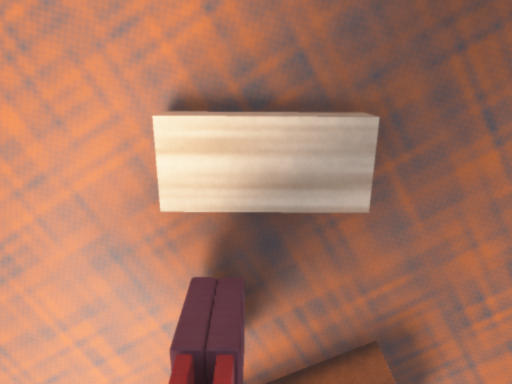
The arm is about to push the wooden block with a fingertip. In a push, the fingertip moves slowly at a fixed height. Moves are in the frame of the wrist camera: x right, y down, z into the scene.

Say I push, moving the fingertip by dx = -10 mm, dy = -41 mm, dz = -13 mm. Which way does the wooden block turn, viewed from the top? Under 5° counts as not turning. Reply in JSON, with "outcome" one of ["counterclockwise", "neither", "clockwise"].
{"outcome": "clockwise"}
